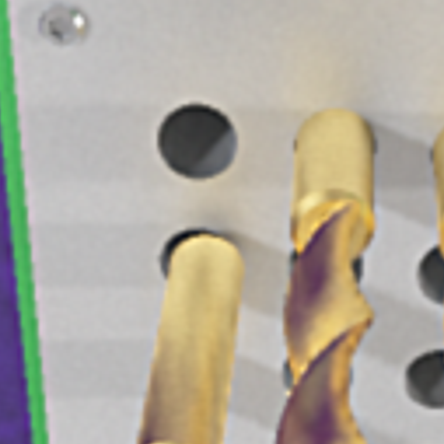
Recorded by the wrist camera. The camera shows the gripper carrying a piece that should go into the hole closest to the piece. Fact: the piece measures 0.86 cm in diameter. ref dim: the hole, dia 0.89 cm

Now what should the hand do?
Move the piece 1.3 mm left and 1.0 mm to the far side. Then slide it straight in.
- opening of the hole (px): (197, 262)
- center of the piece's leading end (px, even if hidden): (207, 265)
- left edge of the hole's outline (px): (159, 256)
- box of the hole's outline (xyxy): [159, 228, 235, 295]
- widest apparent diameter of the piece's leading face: 59 px
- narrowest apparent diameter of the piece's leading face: 52 px
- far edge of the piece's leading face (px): (204, 291)
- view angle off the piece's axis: 31°
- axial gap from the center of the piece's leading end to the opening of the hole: 2.0 mm
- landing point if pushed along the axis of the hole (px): (209, 256)
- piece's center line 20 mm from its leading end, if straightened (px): (193, 368)
